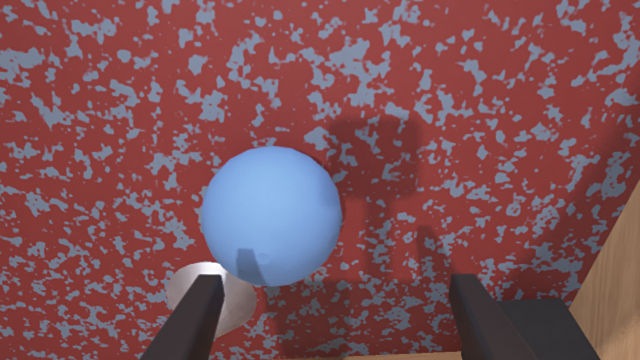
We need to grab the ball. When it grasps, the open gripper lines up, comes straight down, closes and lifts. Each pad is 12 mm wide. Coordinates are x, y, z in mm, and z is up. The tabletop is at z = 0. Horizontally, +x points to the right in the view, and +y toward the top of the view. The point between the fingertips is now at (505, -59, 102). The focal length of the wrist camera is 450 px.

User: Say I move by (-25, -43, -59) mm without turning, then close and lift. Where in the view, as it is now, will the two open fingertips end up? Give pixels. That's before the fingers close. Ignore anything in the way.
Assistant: (206, 270) and (354, 270)

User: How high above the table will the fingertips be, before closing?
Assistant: 43 mm

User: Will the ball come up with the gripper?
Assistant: No.

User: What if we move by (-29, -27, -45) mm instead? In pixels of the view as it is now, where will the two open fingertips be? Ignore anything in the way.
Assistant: (184, 263) and (348, 263)

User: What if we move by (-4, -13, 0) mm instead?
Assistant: (214, 316) and (430, 316)
